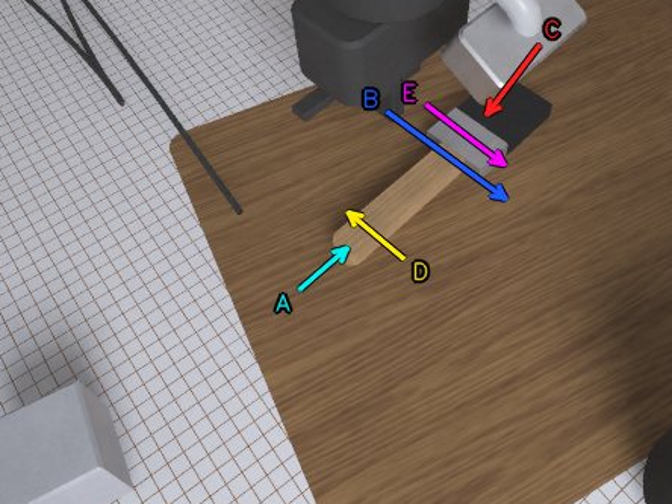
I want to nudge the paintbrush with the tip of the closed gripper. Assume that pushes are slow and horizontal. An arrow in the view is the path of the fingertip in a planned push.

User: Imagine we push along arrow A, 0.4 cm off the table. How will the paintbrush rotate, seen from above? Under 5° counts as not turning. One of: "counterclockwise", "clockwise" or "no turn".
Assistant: no turn
